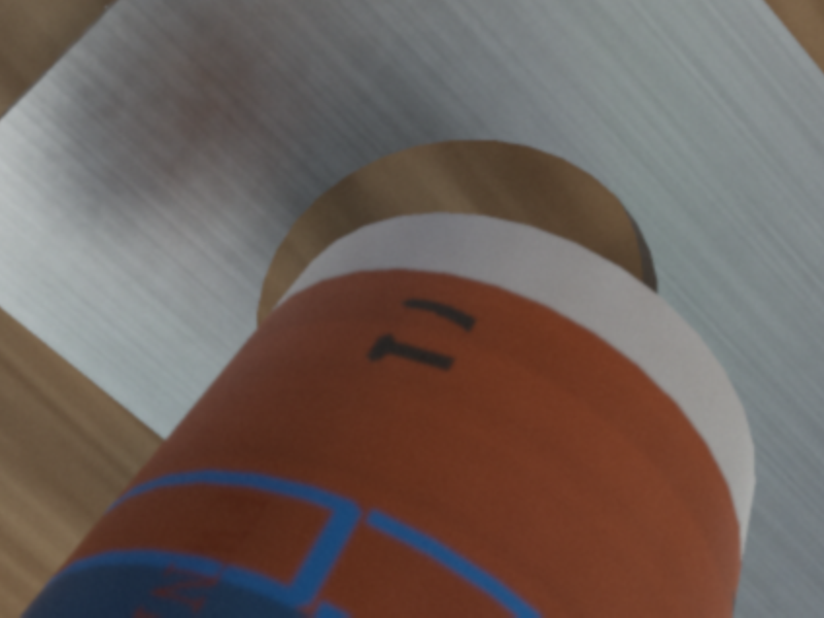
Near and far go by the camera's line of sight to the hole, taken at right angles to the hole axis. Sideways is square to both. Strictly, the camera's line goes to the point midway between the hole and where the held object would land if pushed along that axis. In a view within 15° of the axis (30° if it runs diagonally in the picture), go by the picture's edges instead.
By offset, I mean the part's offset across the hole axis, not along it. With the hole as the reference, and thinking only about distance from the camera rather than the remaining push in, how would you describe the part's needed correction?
Further from the camera
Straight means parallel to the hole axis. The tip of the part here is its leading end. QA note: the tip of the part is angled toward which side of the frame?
Right
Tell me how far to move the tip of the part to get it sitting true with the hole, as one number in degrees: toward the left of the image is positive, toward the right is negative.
30.6°
